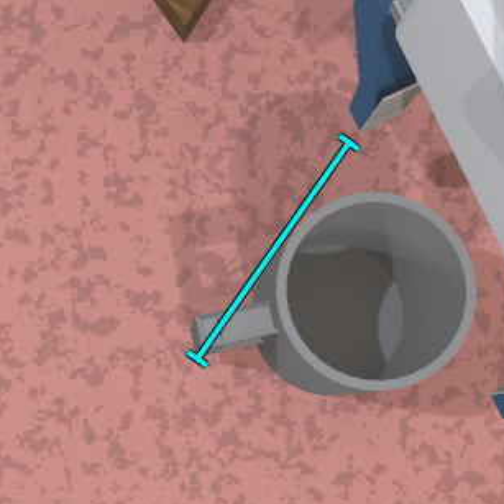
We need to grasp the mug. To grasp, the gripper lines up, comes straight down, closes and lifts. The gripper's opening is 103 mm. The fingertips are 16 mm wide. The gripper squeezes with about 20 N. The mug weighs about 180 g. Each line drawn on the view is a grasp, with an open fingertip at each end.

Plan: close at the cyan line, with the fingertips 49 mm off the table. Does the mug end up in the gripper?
Yes.
